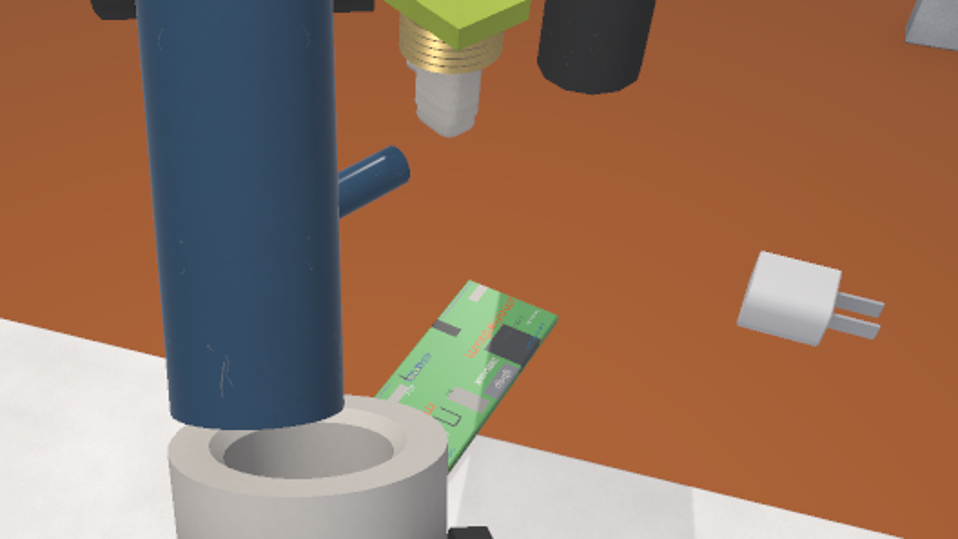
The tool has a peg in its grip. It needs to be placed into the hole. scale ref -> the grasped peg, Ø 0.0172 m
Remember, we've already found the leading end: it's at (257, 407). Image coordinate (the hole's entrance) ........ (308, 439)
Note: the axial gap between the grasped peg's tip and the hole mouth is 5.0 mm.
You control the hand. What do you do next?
Swing the peg's back end 6° towards the camera, pivoting on its leading end. Shift the peg 4.9 mm right and 3.4 mm away from the camera. Then push it straight in.
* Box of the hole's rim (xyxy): [222, 410, 393, 473]
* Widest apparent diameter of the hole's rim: 171 px
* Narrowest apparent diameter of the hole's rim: 62 px
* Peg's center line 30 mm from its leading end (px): (239, 81)
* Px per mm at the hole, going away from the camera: 3.5
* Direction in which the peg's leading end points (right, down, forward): [0.03, 0.94, 0.34]
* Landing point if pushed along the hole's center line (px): (261, 454)
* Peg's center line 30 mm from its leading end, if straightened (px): (234, 82)
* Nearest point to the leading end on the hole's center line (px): (305, 394)
